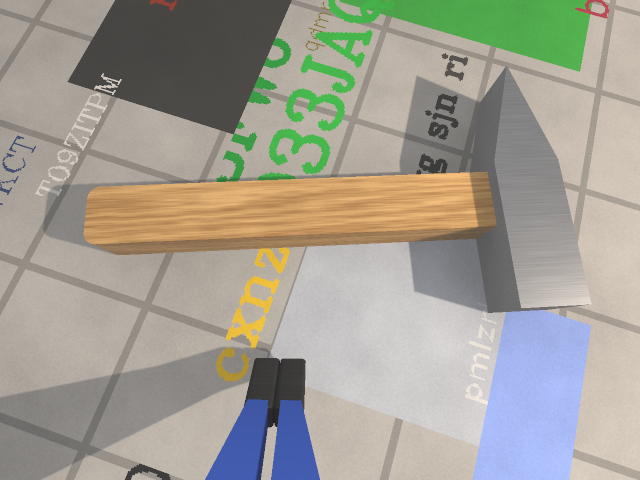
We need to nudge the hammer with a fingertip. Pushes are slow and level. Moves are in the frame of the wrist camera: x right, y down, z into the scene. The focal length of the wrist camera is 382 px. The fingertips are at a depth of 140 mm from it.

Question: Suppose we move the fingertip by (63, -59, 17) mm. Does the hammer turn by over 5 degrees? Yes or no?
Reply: Yes

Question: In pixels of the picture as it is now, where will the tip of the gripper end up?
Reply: (437, 210)

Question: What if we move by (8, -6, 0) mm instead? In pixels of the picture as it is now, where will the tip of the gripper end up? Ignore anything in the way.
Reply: (301, 350)
